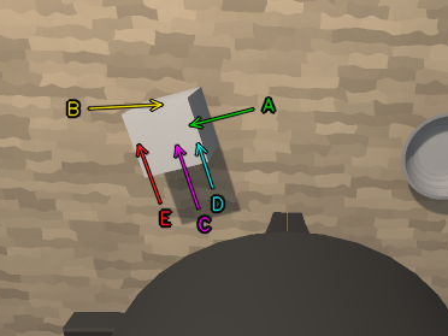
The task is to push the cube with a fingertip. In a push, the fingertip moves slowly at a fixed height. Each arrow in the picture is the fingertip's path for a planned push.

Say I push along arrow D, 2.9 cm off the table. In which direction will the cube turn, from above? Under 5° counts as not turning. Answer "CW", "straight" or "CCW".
CCW
